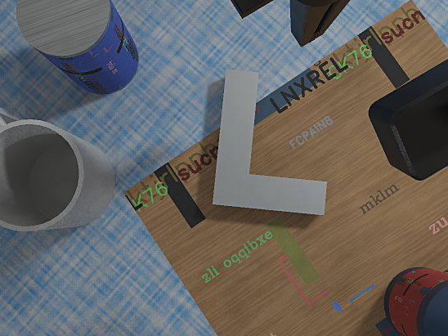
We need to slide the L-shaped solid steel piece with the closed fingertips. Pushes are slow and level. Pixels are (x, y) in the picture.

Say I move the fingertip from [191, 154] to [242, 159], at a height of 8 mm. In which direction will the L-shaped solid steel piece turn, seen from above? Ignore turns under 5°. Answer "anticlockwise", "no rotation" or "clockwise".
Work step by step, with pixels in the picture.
In the picture, it goes mostly right.
The center of mass is at [253, 159].
The push's line passes through the center of mass.
Pushing right, through the center of mass, slides it with almost no turn.
Answer: no rotation
